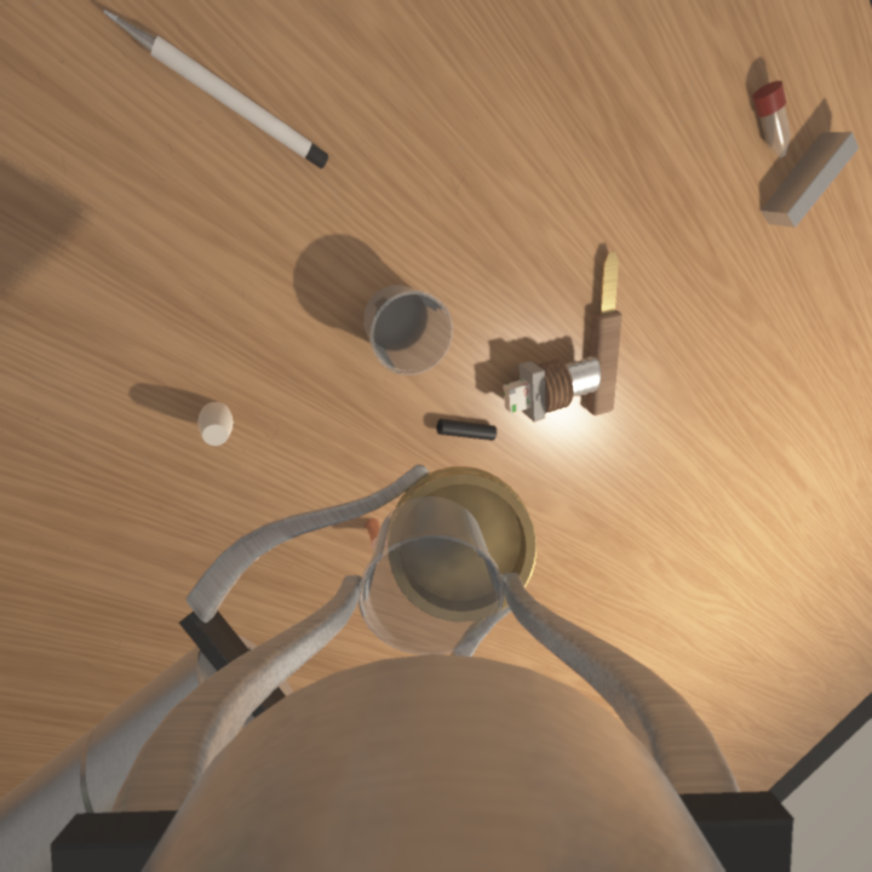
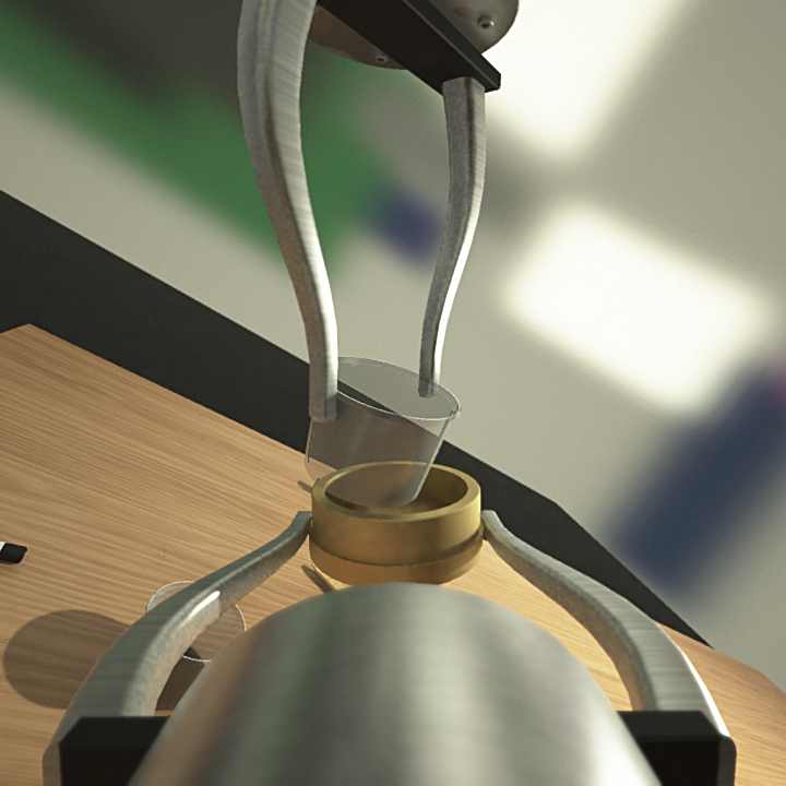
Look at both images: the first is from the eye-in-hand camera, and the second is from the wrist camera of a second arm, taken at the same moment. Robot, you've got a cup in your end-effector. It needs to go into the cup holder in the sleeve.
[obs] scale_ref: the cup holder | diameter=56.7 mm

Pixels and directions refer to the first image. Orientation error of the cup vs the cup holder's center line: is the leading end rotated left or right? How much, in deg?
1 degree left

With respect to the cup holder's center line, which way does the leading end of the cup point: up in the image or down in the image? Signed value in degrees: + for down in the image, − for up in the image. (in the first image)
-20

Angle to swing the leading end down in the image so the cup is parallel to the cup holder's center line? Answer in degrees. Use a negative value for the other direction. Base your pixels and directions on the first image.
20

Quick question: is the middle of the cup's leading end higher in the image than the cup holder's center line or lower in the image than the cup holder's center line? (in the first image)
Higher

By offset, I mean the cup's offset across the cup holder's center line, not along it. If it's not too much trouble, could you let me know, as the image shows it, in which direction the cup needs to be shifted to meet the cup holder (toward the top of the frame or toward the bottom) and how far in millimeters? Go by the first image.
Toward the bottom of the frame, 4.3 mm
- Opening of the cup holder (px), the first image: [462, 547]
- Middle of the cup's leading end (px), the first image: [429, 543]
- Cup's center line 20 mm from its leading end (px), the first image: [430, 571]
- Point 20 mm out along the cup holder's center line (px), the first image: [465, 559]
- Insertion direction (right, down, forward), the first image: [-0.04, -0.01, 1.00]
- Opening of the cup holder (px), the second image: [396, 485]
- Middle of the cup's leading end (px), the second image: [363, 471]
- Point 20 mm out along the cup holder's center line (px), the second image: [395, 436]
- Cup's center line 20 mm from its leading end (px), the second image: [377, 424]
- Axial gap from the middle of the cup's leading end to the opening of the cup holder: 8.9 mm
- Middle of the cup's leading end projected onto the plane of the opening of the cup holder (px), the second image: [363, 494]
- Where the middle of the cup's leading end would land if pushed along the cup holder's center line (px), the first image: [429, 538]

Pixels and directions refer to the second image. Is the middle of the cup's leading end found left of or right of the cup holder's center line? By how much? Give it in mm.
12.6 mm left

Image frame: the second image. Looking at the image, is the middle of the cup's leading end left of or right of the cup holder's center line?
Left
